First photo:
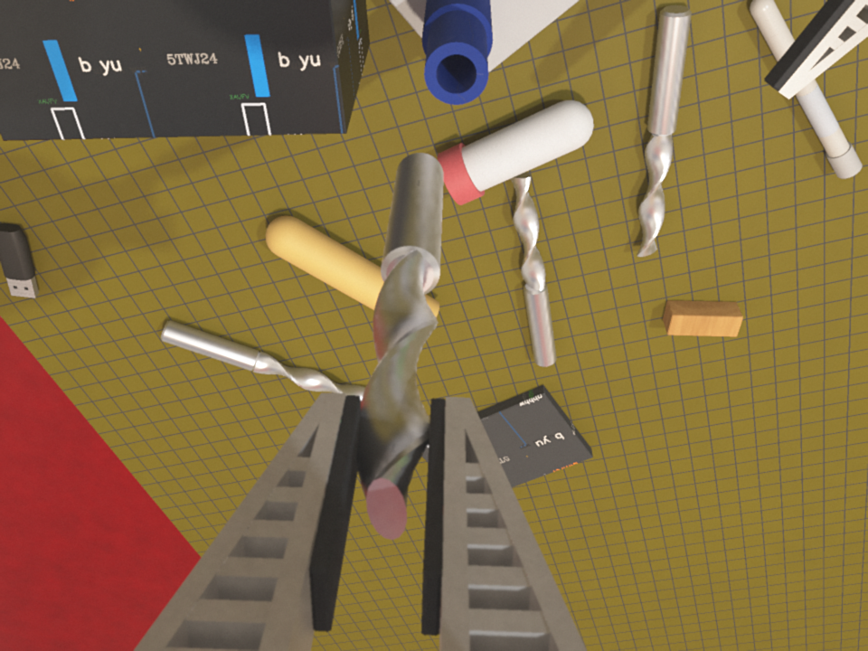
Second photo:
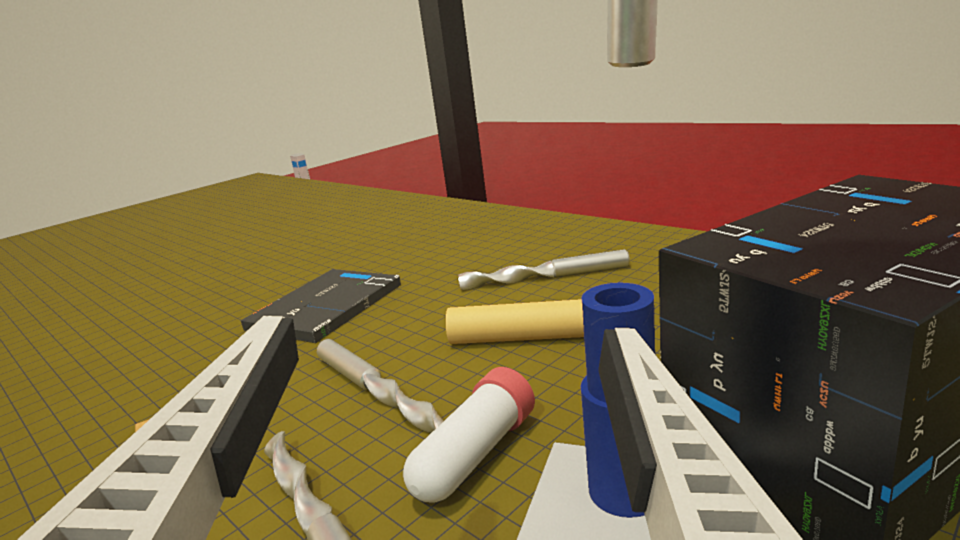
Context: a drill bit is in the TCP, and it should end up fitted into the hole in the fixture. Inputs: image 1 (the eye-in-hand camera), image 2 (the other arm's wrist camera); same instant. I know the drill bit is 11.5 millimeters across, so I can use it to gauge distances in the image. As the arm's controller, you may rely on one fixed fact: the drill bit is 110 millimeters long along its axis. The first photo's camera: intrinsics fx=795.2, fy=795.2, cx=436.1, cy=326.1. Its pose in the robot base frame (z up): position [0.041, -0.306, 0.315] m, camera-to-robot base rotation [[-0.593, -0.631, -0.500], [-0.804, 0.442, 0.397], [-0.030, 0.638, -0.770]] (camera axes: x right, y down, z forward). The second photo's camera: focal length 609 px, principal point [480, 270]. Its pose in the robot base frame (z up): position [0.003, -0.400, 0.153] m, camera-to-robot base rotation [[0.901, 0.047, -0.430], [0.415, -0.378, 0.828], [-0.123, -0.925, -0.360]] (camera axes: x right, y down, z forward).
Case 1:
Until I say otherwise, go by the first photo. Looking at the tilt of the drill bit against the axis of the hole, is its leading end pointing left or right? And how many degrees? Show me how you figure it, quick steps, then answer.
Leading end at [420, 173]
50 mm back along its center line: [409, 276]
If it were straight, that would be at [408, 297]
The difference has a component of 0.6 px right
At about 5.13 px/mm, that's 0.6 / 5.13 = 0.1 mm
Its tail end leans asin(0.1 / 50) = 0° that way
=> 0 degrees
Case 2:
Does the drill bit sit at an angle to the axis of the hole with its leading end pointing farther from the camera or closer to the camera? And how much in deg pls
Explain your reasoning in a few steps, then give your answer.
If it were straight, the drill bit would be seen about 29° from end-on
It's seen about 23° from end-on
Its tail end leans 29 - 23 = 6° closer to the camera, so its leading end points farther from the camera
=> 6 degrees farther
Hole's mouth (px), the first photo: [456, 74]
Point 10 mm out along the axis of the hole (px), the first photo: [456, 87]
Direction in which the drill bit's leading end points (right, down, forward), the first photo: [0.02, -0.56, 0.83]
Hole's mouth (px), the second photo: [617, 296]
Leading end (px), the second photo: [630, 64]
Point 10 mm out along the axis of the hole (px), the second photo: [615, 263]
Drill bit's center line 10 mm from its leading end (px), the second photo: [631, 20]
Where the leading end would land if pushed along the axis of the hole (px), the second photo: [638, 287]
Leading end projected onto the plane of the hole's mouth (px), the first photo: [429, 76]
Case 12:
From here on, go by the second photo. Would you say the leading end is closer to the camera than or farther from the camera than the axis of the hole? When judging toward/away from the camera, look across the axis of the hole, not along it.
Farther
